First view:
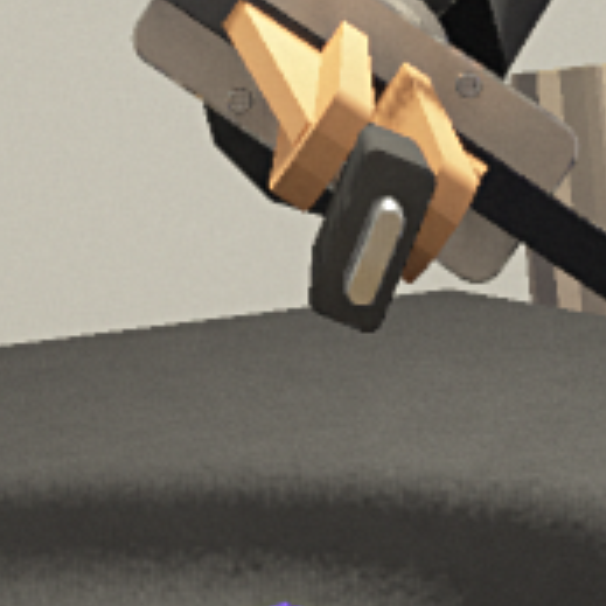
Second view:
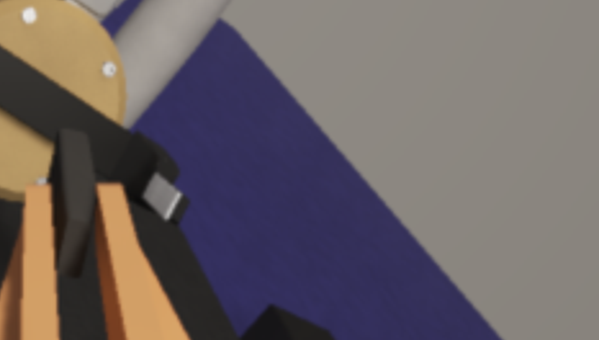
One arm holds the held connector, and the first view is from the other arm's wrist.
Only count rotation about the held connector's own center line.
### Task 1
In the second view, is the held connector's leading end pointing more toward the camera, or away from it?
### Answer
away

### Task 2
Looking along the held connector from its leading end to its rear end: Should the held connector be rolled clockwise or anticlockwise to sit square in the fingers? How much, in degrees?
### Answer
clockwise, 12°

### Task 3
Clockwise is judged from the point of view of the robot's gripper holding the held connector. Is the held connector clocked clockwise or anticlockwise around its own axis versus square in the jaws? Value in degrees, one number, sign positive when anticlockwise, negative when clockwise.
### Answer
-12

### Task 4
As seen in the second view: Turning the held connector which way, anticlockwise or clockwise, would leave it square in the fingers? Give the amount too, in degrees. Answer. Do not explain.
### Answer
anticlockwise, 12°

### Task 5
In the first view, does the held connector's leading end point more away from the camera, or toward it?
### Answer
toward

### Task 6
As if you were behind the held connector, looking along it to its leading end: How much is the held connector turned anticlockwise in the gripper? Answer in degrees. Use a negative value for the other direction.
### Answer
-12
